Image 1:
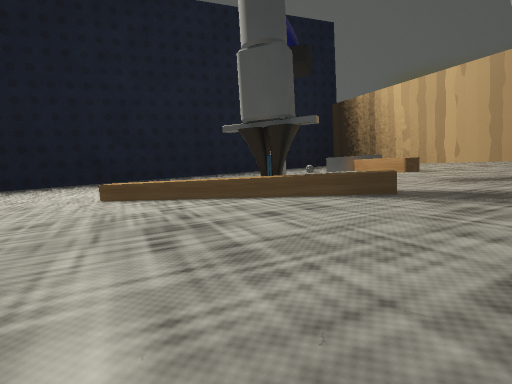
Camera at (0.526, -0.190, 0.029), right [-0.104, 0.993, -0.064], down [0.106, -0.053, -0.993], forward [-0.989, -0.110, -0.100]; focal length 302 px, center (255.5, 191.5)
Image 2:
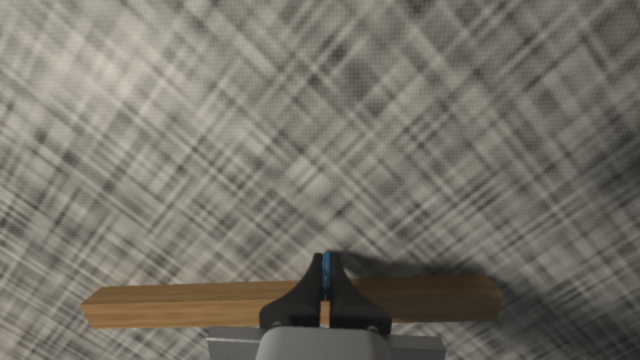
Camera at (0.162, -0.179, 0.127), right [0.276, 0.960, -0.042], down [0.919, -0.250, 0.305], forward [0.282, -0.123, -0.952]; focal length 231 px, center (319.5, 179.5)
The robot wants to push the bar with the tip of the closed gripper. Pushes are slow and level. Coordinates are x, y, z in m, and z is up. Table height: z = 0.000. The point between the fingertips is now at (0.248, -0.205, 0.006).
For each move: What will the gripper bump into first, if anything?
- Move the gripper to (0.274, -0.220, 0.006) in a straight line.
The bar
